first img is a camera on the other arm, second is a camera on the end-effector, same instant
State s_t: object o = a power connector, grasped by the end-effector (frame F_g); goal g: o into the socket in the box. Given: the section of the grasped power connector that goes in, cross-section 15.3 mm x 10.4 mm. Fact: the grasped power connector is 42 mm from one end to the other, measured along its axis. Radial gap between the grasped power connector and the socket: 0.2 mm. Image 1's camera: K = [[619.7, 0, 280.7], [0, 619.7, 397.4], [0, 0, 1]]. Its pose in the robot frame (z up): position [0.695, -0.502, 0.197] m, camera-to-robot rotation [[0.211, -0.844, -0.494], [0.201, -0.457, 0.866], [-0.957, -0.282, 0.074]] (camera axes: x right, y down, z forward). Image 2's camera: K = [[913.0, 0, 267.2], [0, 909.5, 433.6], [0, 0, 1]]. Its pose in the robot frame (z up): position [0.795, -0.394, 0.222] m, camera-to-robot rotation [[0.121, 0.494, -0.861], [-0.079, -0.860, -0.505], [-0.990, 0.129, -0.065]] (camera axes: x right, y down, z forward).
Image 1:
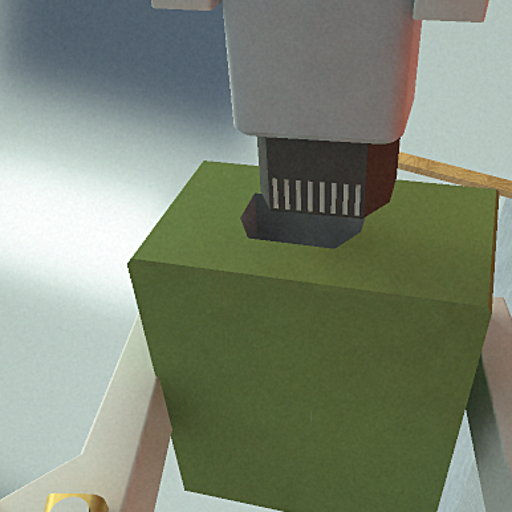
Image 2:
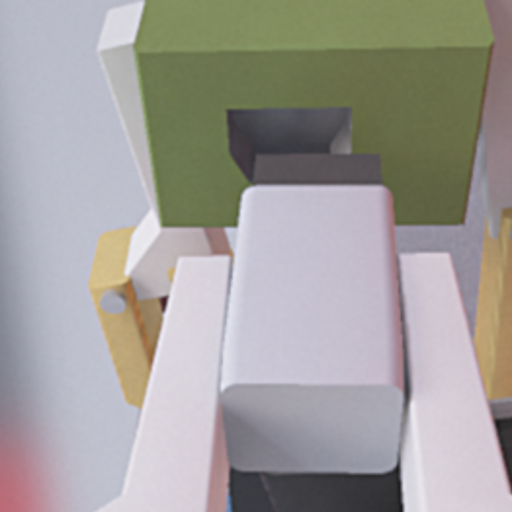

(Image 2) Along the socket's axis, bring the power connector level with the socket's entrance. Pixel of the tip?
(317, 164)
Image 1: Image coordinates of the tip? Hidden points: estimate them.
(325, 194)
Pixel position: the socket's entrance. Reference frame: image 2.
(289, 146)
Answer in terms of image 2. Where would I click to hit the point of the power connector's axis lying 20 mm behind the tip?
(315, 288)
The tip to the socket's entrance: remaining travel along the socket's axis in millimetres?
5.5 mm
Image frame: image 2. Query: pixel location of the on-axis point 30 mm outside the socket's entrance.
(285, 301)
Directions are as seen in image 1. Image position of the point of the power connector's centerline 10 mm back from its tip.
(326, 105)
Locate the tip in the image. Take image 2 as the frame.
(318, 189)
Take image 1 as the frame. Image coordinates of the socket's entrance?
(301, 220)
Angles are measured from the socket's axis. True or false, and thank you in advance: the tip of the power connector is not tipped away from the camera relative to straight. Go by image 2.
False
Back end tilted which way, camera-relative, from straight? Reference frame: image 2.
Toward the camera.
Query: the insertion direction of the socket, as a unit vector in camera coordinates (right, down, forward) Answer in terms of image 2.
[0.03, -0.76, 0.65]
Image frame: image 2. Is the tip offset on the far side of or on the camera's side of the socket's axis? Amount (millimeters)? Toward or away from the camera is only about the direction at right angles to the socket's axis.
2.7 mm to the far side
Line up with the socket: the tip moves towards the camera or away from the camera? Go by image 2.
Towards
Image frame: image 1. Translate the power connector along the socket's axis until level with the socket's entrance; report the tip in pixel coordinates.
(324, 235)
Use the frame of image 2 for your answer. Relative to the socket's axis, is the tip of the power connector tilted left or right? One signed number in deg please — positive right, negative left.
1
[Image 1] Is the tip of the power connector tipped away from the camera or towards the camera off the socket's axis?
Towards
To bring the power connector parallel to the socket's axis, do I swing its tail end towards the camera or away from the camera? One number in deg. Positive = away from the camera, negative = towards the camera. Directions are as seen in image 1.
-2
